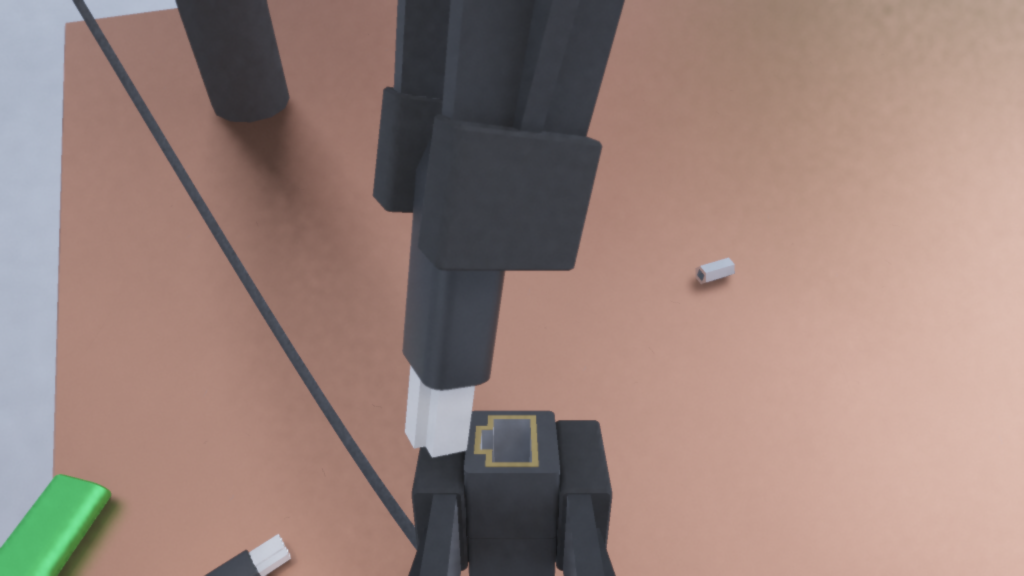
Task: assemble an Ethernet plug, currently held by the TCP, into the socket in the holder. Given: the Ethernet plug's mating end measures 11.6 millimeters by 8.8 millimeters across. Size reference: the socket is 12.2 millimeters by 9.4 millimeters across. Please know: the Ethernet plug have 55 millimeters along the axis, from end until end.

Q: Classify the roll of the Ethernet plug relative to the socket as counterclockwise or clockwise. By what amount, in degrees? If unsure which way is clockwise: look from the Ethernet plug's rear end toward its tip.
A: Counterclockwise, 27°
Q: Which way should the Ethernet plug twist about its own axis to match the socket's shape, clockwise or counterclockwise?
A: Clockwise
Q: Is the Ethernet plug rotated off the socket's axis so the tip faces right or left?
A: Left
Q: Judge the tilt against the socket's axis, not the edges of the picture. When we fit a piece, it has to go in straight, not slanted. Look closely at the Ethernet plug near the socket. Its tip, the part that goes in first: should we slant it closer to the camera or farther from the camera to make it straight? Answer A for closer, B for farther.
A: B
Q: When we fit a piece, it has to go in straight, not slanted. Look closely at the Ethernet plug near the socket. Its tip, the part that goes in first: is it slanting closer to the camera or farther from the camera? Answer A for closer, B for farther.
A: A
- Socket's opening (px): (511, 439)
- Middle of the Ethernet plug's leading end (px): (437, 435)
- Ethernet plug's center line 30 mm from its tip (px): (453, 288)
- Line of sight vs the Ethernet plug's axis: 53°
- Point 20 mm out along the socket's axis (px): (511, 348)
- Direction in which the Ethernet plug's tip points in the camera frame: [-0.14, 0.91, 0.38]
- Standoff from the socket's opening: 0.0012 m
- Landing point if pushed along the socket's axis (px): (437, 440)
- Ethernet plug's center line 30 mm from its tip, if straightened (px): (427, 291)
